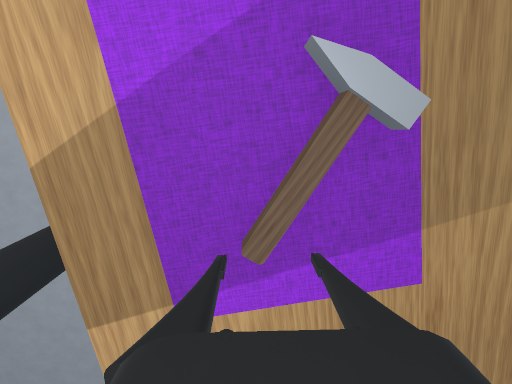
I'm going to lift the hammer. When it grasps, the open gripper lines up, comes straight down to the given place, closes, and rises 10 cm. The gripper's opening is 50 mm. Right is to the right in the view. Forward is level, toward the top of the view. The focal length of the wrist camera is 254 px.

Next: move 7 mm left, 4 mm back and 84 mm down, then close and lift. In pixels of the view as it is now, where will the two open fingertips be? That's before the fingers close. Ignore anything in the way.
(227, 216) and (281, 215)

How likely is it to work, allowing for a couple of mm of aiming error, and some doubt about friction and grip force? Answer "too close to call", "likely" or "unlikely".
unlikely
